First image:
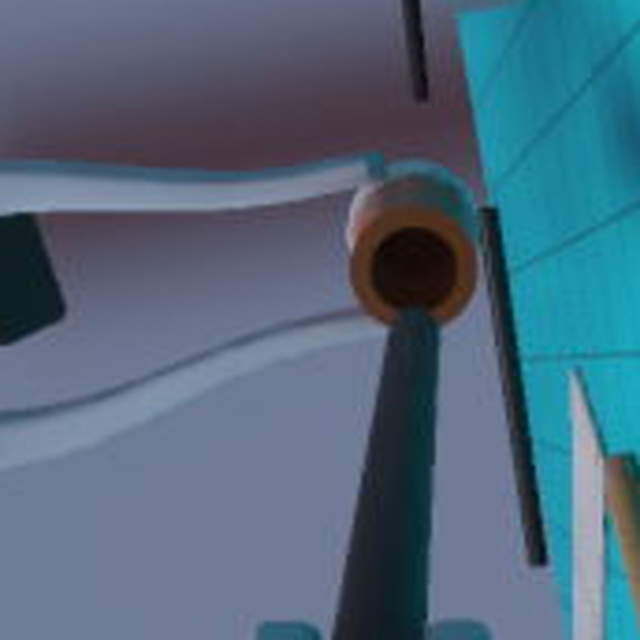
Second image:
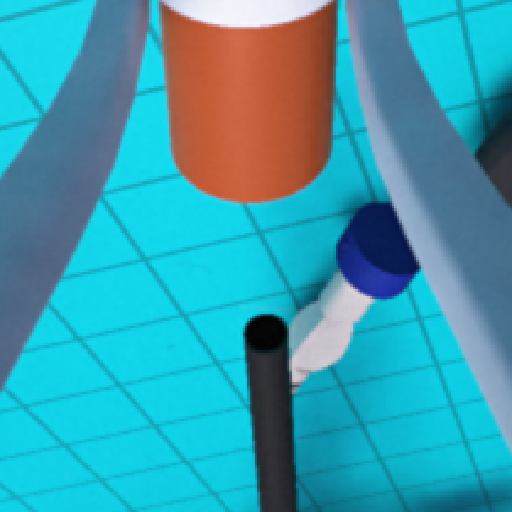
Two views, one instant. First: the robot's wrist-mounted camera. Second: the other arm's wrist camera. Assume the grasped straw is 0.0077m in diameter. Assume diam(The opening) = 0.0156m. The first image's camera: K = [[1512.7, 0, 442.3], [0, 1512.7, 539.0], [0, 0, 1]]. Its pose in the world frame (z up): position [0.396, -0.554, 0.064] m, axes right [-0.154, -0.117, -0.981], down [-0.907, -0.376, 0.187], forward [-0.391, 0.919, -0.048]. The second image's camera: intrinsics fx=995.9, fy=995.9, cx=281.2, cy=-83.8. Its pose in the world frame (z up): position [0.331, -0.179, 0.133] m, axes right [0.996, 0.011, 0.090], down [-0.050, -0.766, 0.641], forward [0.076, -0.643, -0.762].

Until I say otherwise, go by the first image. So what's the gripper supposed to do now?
It's lined up and straight, so guide it straight in.
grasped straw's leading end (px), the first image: (414, 332)
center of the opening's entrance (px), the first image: (413, 270)
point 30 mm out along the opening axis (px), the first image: (413, 314)
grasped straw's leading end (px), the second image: (265, 333)
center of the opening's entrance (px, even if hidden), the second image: (251, 138)
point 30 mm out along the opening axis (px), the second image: (254, 272)
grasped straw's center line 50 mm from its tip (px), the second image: (277, 489)
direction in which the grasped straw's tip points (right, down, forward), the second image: [-0.04, -0.84, -0.55]
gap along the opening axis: 4.7 cm
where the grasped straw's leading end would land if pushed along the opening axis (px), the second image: (263, 135)
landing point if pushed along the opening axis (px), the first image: (414, 261)

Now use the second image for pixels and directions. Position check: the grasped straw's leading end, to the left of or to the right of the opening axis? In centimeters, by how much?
right, 0.2 cm

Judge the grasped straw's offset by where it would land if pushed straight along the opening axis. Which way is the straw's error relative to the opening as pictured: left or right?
Right
